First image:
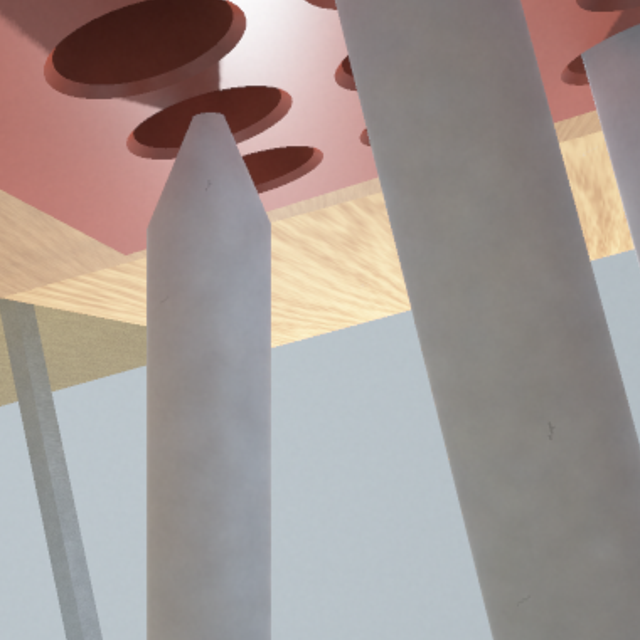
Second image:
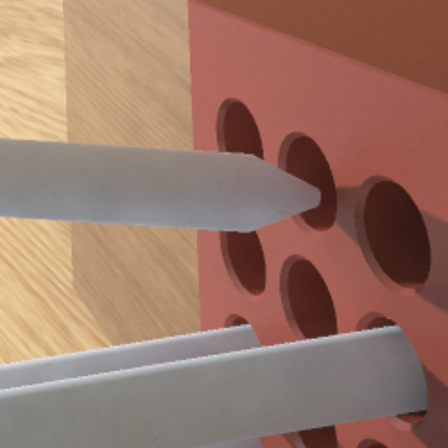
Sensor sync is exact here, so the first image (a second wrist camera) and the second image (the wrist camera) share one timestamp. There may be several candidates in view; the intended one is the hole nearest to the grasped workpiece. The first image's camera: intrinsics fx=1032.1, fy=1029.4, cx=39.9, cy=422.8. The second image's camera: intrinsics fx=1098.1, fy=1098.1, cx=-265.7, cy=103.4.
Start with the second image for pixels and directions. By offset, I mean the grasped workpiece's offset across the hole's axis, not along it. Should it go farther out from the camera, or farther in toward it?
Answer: Farther out from the camera, 2.5 mm.

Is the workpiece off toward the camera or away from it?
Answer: toward

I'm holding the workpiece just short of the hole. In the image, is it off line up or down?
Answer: down

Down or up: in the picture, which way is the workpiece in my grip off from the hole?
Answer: down

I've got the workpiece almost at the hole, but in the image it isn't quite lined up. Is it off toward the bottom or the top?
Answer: bottom

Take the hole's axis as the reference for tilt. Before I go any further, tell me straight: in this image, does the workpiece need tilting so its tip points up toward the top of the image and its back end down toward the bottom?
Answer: Yes

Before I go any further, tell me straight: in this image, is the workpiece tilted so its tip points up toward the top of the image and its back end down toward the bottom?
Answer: No

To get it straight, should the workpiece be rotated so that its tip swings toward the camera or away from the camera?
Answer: Toward the camera

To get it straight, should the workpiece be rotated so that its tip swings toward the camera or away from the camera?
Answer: Toward the camera

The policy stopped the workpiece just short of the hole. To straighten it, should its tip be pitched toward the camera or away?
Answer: Its tip should be pitched toward the camera.
